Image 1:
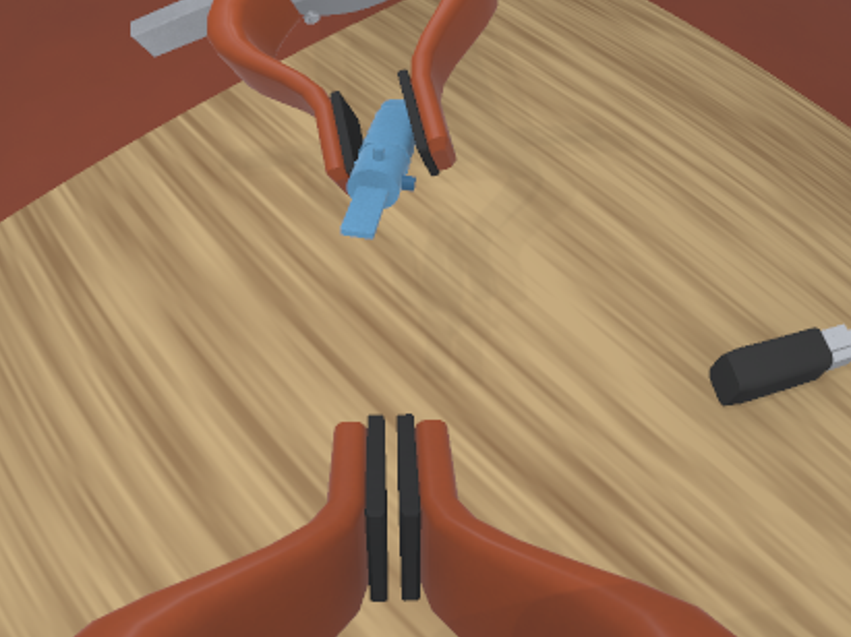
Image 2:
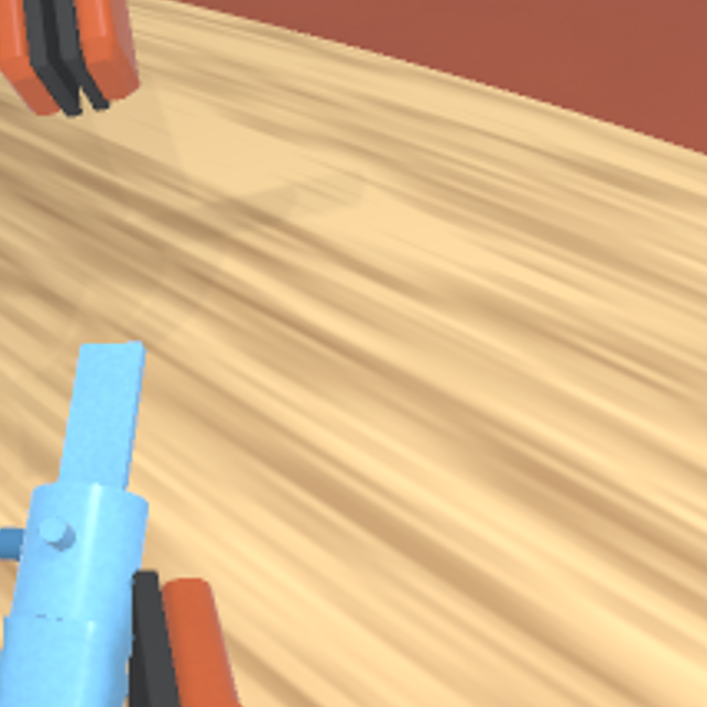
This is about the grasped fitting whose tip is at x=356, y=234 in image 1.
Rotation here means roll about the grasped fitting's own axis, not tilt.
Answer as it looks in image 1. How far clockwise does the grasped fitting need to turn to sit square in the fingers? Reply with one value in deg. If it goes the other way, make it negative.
-22
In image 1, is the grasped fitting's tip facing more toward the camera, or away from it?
toward
